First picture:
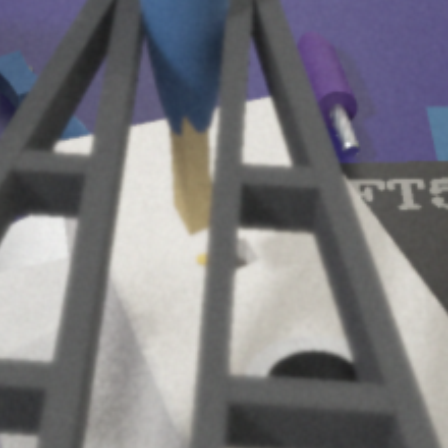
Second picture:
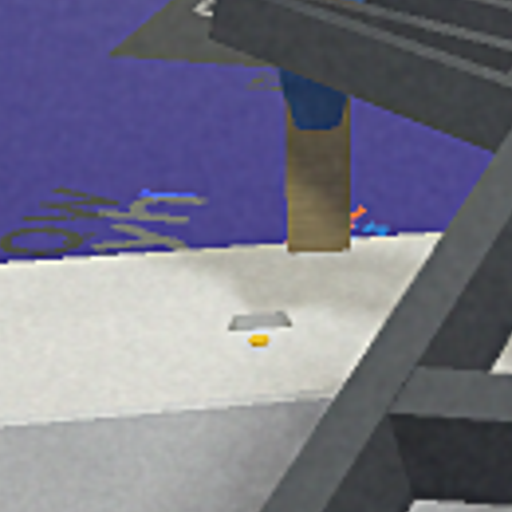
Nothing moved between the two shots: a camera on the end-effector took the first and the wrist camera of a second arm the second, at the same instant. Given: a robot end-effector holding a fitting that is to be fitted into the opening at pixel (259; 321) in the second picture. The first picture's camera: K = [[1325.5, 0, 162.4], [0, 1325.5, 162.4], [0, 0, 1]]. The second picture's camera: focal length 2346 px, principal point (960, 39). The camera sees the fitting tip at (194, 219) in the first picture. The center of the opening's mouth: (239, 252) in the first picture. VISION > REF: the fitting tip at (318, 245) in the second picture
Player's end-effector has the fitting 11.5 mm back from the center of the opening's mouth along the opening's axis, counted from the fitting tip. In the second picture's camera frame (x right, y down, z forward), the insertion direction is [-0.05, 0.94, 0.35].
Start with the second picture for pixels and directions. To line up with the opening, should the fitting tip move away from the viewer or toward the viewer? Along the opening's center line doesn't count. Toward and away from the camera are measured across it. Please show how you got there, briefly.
The second picture: bottom at (318, 245), opening at (259, 321)
The first picture: bottom at (194, 219), opening at (239, 252)
Let g be the gap along the axis, d the offset away from the second picture's camera, and s the offset to the right in the second picture
s ≈ 6.1 mm
In the second picture it looks 6.9 mm out along the axis: 0.89 g + 0.45 d - 0.01 s = 6.9
In the first picture it looks -5.0 mm across the axis (right is positive): 0.94 d + 0.33 s = -5.0
Solving: g = 11.6 mm, d = -7.5 mm
Answer: away
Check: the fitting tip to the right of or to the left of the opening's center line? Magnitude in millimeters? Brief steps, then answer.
Bottom at (318, 245), opening at (259, 321)
Gap along the axis ≈ 11.5 mm
Pushed straight in, it lands at (324, 349)
Its miss has a component of 63.1 px to the right
Scale that way ≈ 10.26 px/mm
Offset = 63.1 / 10.26 = 6.2 mm
Answer: 6.2 mm right
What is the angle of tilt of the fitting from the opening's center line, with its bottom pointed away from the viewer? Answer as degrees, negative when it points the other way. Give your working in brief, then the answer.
If it were straight, the fitting would be seen about 65° from end-on
It's seen about 65° from end-on
Its top leans 65 - 65 = 0°
Answer: 0
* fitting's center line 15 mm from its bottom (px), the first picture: (189, 110)
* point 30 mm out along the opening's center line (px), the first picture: (231, 41)
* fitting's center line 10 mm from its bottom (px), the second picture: (317, 152)
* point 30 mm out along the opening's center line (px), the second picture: (242, 47)
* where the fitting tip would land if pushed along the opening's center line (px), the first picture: (198, 296)
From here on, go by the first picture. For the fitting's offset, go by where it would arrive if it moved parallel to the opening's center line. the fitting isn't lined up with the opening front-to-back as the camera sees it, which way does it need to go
back, away from the camera
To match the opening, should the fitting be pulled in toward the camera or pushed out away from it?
Pushed out
